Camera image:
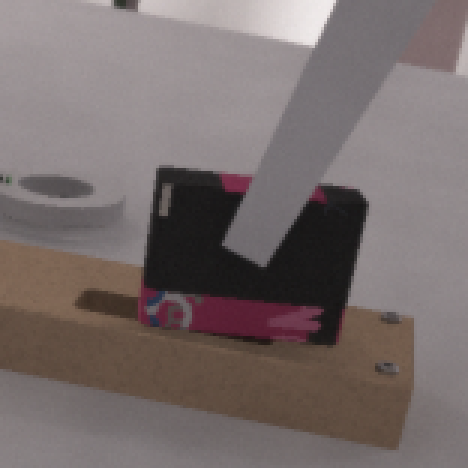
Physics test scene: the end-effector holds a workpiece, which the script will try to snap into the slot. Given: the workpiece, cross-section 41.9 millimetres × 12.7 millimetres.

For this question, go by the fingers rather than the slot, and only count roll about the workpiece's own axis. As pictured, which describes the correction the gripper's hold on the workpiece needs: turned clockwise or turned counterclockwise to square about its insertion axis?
It needs to be turned clockwise.
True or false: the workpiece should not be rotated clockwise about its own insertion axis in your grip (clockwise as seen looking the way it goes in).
False
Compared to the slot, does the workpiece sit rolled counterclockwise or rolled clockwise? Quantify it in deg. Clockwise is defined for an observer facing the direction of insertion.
counterclockwise, 13°
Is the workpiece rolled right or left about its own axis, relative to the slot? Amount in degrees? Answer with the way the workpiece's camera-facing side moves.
right, 13°
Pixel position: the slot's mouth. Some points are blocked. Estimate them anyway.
(175, 316)
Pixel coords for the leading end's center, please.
(236, 325)
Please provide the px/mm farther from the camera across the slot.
1.7
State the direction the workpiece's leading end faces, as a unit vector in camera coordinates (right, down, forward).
[-0.11, 0.88, 0.47]
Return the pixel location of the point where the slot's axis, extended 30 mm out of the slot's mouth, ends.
(197, 176)
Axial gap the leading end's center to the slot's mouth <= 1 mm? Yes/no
yes
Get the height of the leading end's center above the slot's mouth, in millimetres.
0.2 mm
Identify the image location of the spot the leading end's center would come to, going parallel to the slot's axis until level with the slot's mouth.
(236, 326)
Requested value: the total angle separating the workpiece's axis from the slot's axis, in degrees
0°
